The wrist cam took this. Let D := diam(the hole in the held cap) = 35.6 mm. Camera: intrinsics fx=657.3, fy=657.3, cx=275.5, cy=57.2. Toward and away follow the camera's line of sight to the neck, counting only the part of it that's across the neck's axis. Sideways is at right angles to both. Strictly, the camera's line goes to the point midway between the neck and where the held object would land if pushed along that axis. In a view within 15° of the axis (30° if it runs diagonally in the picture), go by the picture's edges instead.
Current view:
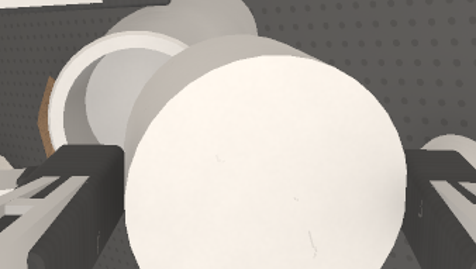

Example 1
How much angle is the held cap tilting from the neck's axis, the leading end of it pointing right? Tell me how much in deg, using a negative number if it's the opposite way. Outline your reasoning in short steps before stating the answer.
Leading end at [238, 145]
20 mm back along its center line: [262, 182]
If it were straight, that would be at [231, 186]
The difference has a component of 26.5 px right
At about 6.92 px/mm, that's 26.5 / 6.92 = 3.8 mm
Its back end leans asin(3.8 / 20) = 11° that way, so its leading end points left
Final answer: -11
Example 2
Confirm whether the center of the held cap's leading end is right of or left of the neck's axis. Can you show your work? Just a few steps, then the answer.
Leading end at [238, 145], neck at [139, 122]
Gap along the axis ≈ 6.6 mm
Pushed straight on, it lands at [240, 135]
Its miss has a component of 97.1 px right
Scale that way ≈ 5.48 px/mm
Offset = 97.1 / 5.48 = 17.7 mm
Final answer: Right
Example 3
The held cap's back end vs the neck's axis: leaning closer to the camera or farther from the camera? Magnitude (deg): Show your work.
Leading end at [238, 145]
20 mm back along its center line: [262, 182]
If it were straight, that would be at [231, 186]
The difference has a component of 15.4 px closer to the camera
At about 6.7 px/mm, that's 15.4 / 6.7 = 2.3 mm
Its back end leans asin(2.3 / 20) = 7° that way, so its leading end points farther from the camera
Final answer: 7° closer
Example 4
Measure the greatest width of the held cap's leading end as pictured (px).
225
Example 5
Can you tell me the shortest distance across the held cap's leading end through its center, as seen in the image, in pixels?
212
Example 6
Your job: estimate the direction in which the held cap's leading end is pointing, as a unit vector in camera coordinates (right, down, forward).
[-0.23, -0.13, 0.96]
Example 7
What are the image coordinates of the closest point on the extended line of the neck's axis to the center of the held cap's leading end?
[131, 132]
